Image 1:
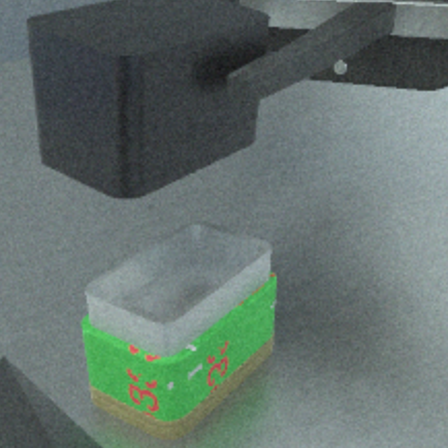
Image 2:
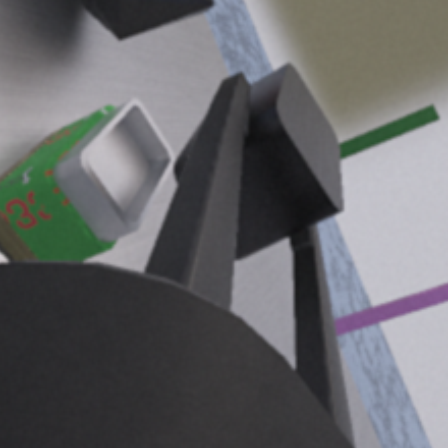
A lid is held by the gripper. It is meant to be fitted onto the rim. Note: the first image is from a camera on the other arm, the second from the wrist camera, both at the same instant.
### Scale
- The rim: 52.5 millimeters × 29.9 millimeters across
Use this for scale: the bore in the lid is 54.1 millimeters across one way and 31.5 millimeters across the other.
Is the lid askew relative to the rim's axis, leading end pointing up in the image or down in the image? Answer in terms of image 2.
Down
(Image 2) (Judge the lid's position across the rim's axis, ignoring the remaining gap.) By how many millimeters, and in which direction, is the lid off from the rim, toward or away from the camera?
2.4 mm toward the camera
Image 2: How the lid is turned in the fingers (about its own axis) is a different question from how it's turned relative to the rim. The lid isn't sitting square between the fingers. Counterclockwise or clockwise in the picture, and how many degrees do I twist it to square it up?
Counterclockwise, 12°
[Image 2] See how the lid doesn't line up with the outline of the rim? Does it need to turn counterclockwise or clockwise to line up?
counterclockwise
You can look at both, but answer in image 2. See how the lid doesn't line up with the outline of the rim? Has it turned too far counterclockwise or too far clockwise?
clockwise
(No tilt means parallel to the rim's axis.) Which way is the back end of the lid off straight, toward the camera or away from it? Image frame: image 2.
Toward the camera, by 2°.
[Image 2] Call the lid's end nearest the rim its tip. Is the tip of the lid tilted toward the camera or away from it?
away
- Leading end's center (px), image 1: [153, 148]
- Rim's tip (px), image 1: [183, 265]
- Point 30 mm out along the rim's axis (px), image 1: [180, 163]
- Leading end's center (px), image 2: [224, 175]
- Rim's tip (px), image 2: [135, 158]
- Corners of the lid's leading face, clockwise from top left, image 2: [212, 103], [262, 177], [239, 271], [166, 173]
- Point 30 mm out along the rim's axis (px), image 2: [210, 123]
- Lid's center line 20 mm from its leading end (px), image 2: [276, 147]
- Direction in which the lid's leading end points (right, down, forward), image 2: [-0.84, 0.47, 0.28]
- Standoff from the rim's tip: 28.0 mm
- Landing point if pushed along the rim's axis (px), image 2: [152, 206]
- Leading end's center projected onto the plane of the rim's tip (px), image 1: [158, 239]
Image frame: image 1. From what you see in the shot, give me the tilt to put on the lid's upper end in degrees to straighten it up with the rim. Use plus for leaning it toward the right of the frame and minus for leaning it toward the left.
-4°
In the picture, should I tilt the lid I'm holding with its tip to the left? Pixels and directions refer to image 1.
No
